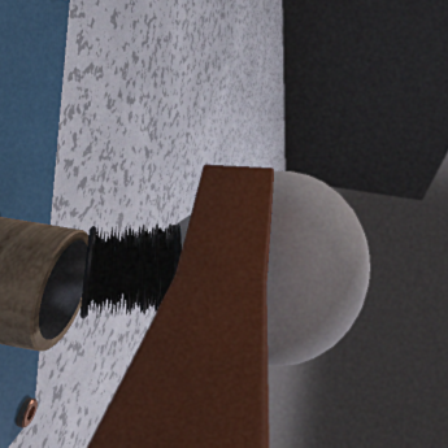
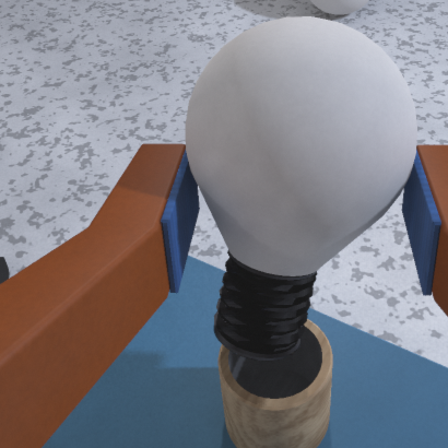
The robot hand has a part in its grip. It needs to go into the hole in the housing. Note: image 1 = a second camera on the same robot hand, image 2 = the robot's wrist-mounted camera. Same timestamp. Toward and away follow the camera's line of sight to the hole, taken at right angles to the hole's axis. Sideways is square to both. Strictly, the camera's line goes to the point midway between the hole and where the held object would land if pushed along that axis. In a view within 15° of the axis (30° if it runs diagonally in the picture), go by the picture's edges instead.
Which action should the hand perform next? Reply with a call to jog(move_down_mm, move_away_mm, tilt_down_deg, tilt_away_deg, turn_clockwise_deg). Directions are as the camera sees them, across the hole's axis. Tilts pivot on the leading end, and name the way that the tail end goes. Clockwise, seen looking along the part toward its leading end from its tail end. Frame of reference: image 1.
jog(3.4, 2.1, 12, -22, 0)
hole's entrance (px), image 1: (66, 288)
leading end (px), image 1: (84, 271)
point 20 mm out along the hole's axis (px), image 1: (167, 305)
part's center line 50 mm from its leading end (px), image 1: (325, 260)
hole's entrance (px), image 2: (275, 355)
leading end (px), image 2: (256, 335)
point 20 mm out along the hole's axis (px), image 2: (272, 282)
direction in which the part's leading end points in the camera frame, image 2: [-0.20, 0.95, 0.26]
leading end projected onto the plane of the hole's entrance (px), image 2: (257, 346)
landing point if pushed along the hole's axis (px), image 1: (68, 268)
